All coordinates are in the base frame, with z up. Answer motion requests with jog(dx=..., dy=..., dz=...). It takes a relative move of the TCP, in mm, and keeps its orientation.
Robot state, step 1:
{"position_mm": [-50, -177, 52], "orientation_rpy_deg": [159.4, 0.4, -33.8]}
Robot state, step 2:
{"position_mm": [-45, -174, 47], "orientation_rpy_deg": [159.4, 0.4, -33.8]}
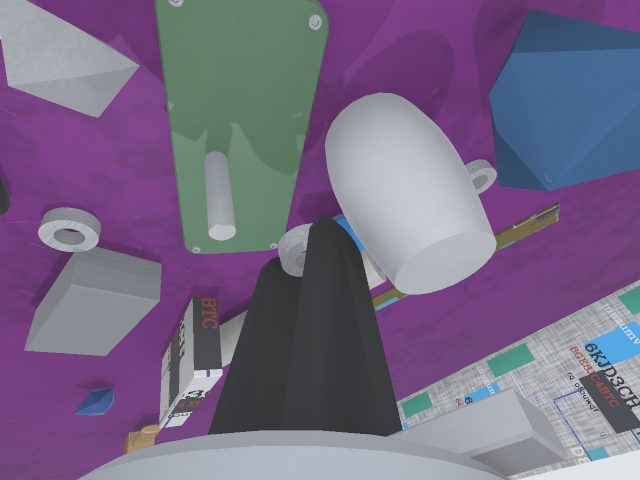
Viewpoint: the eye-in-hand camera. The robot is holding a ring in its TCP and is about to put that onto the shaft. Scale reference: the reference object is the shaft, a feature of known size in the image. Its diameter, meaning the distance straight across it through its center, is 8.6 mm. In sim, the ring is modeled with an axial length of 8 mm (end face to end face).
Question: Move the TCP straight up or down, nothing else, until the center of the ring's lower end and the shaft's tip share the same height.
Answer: jog(dx=0, dy=0, dz=-2)

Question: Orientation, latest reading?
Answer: [159.4, 0.4, -33.8]

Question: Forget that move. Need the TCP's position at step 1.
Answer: [-50, -177, 52]
